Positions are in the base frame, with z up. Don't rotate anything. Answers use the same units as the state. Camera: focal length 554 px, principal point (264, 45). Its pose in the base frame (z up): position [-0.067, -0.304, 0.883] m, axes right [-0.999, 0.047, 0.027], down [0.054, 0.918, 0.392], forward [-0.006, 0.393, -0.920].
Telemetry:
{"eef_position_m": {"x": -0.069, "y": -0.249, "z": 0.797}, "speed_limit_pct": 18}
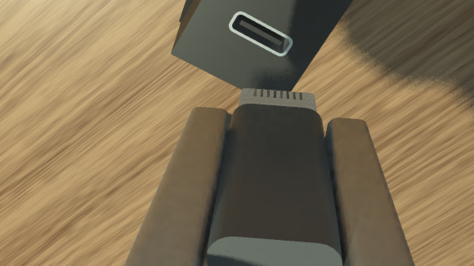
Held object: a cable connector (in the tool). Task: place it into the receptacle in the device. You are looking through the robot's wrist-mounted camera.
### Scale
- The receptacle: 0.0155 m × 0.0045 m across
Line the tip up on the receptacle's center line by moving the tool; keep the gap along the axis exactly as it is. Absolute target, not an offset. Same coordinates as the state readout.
{"x": -0.066, "y": -0.251, "z": 0.797}
